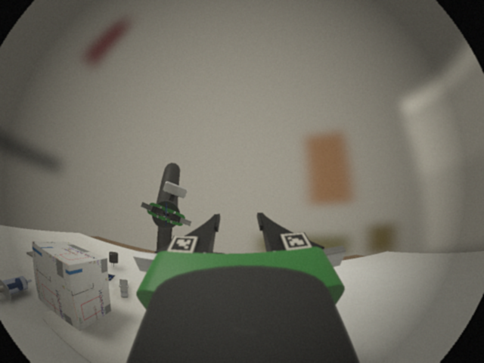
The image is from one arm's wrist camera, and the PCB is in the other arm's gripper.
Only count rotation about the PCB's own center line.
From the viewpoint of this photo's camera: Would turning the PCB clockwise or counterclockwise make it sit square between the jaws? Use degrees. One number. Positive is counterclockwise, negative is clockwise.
-20
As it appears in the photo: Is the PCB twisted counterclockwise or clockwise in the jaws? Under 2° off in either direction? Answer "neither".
Counterclockwise
